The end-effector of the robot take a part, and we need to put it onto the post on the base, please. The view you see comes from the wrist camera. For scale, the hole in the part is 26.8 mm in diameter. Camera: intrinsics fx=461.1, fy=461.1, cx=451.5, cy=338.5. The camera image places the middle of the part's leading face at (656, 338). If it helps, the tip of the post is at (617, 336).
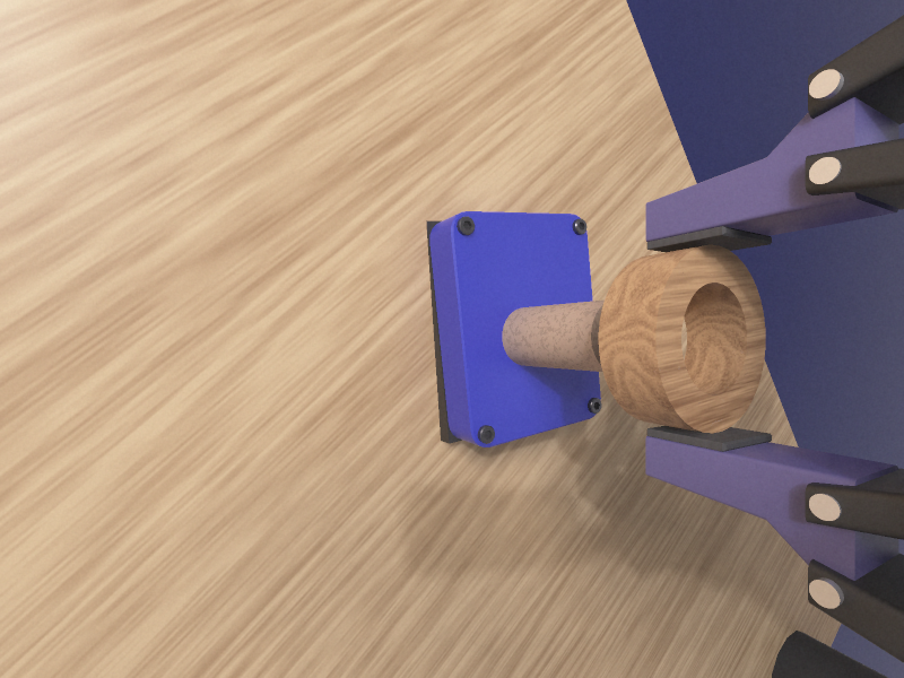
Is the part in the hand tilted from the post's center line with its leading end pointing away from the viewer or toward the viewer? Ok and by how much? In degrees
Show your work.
Leading end at (656, 338)
10 mm back along its center line: (692, 338)
If it were straight, that would be at (692, 338)
The difference has a component of 0.0 px away from the viewer
At about 2.44 px/mm, that's 0.0 / 2.44 = 0.0 mm
Its back end leans asin(0.0 / 10) = 0° that way
So: 0 deg
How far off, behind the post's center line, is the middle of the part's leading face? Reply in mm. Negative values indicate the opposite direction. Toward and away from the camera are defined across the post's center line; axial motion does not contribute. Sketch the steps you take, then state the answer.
Leading end at (656, 338), post at (617, 336)
Gap along the axis ≈ 14.8 mm
Pushed straight on, it lands at (612, 338)
Its miss has a component of 5.5 px toward the viewer
Scale that way ≈ 2.33 px/mm
Offset = 5.5 / 2.33 = 2.4 mm
So: -2.4
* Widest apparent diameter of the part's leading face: 166 px
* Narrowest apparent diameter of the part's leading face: 108 px
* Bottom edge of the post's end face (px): (617, 372)
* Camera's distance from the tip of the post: 14.6 cm
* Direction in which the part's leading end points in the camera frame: [-0.50, 0.00, 0.87]
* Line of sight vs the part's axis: 54 deg
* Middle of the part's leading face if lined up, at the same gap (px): (662, 335)
